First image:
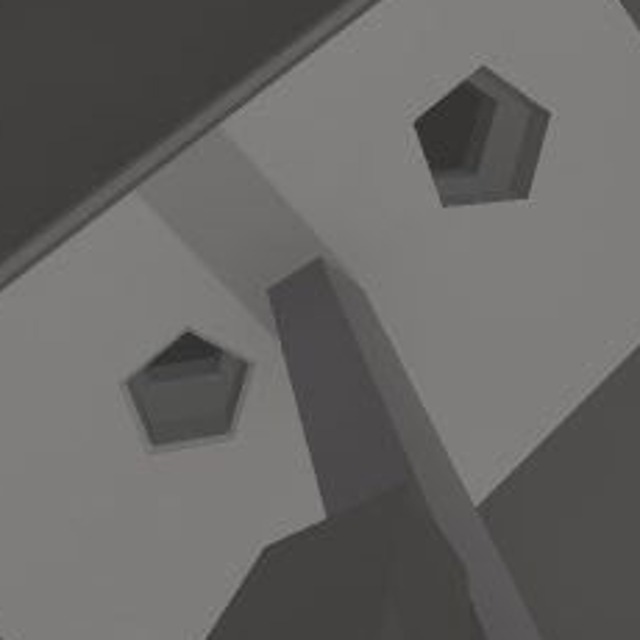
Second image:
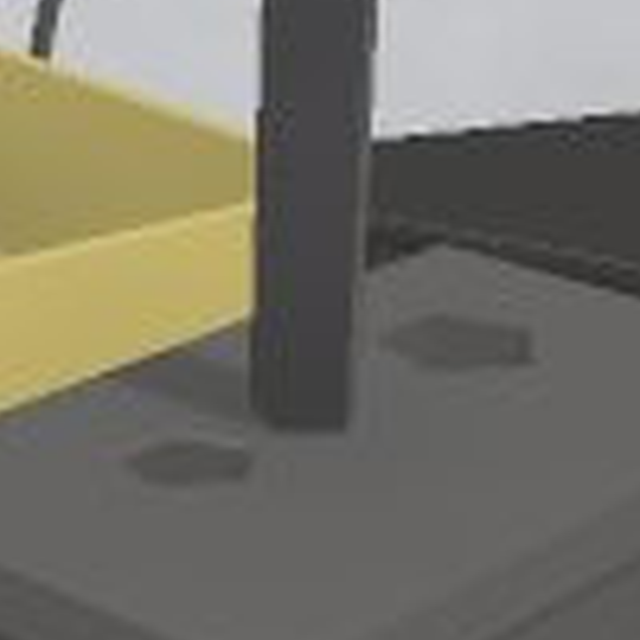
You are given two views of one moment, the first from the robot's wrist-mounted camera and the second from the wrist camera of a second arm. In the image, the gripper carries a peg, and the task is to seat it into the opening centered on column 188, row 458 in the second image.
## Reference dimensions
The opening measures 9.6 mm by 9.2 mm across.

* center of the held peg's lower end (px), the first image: [314, 304]
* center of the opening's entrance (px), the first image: [189, 393]
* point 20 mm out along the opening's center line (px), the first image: [204, 514]
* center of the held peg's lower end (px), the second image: [305, 408]
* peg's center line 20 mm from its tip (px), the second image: [315, 163]
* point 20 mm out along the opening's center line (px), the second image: [191, 191]
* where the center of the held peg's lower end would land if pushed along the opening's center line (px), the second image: [305, 416]
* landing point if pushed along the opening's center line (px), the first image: [312, 302]
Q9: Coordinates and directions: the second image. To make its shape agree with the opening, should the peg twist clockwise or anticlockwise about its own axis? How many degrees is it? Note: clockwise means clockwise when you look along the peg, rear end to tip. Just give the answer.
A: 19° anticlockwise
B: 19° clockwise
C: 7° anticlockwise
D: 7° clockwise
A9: C
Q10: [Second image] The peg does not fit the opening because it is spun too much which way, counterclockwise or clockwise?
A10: clockwise
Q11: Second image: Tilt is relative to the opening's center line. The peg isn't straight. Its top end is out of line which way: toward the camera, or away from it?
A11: toward
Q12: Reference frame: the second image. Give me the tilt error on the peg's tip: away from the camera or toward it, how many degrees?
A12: Away from the camera, 8°
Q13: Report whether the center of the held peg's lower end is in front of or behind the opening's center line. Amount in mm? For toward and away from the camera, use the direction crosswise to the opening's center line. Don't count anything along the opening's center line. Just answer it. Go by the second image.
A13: 8.4 mm behind
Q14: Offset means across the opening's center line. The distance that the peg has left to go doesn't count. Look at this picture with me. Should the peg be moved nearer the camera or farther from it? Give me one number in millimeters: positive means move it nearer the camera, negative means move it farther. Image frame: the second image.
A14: +8.4 mm
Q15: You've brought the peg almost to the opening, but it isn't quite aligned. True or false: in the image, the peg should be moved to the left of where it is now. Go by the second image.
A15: True
